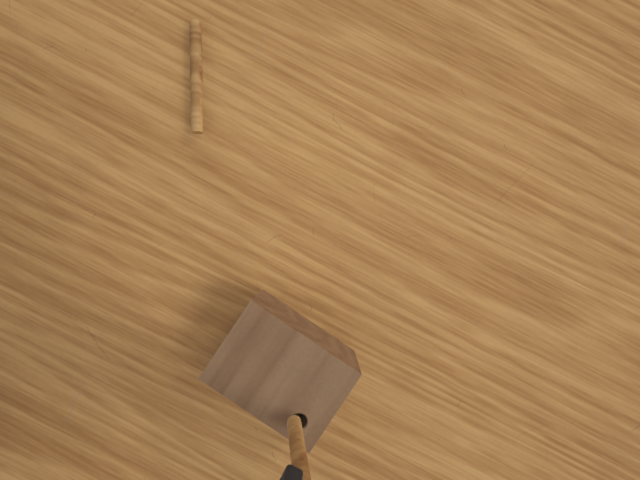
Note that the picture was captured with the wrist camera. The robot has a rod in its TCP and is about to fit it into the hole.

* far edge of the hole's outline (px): (298, 429)
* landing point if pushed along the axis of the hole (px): (294, 420)
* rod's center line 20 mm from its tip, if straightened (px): (290, 447)
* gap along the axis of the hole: 1.8 mm
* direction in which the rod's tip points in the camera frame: [-0.14, -0.07, 0.99]
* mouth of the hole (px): (299, 421)

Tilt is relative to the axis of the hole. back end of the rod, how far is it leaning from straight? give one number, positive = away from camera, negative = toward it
+3°
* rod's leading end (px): (294, 421)

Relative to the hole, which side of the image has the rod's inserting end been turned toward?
Left
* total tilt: 9°
